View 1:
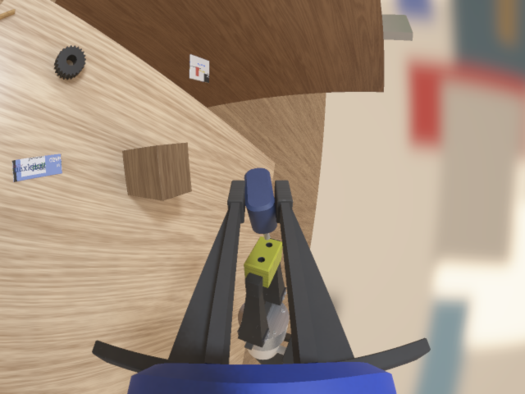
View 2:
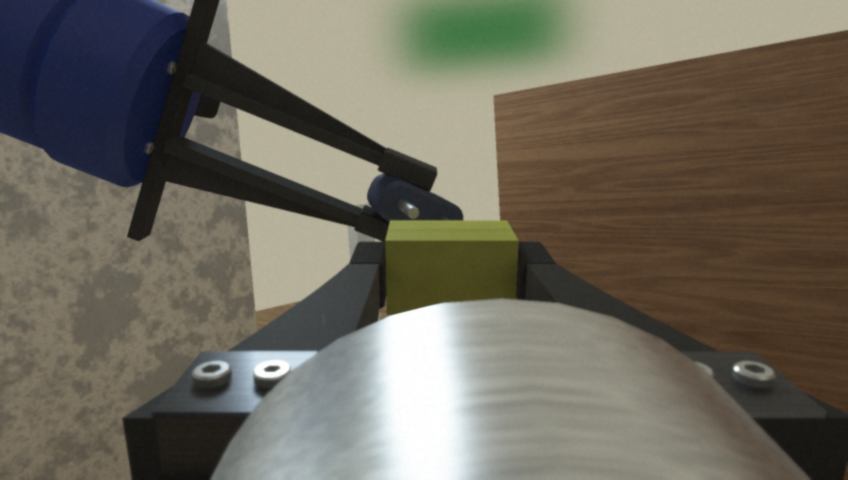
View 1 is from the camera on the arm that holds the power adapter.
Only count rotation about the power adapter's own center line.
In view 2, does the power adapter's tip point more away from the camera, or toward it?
Toward

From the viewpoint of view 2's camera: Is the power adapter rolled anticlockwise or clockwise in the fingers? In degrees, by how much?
Clockwise, 4 degrees
